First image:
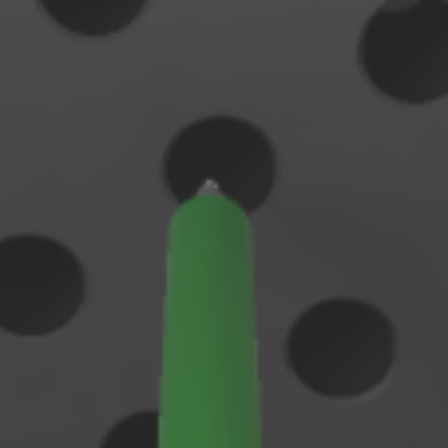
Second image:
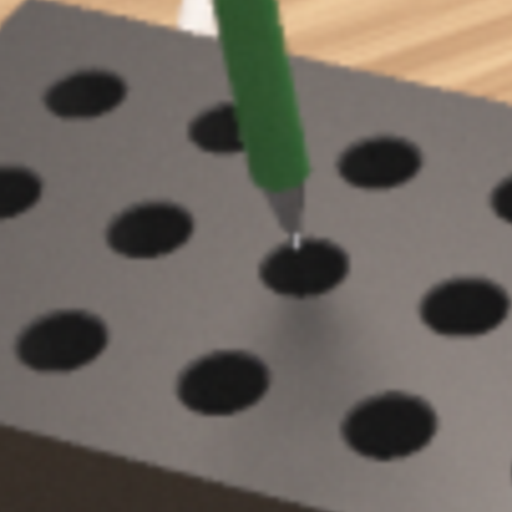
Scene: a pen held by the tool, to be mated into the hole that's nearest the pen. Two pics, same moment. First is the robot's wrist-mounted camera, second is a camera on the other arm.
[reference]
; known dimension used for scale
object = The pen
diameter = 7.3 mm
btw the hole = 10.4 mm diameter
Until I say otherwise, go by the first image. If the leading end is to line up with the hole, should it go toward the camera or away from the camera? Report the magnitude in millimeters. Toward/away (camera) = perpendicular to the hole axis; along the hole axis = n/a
toward, 0.2 mm

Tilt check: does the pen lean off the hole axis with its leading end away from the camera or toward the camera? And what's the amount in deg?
toward, 0.6°
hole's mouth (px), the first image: (221, 172)
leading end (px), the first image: (209, 184)
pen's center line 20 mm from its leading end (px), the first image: (209, 271)
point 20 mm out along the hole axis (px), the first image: (222, 254)
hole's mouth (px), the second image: (304, 267)
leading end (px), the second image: (296, 247)
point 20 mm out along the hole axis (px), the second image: (279, 139)
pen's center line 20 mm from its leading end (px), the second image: (269, 118)
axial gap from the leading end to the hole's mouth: 2.6 mm
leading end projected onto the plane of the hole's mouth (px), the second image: (299, 263)
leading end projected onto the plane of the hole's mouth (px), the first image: (209, 174)
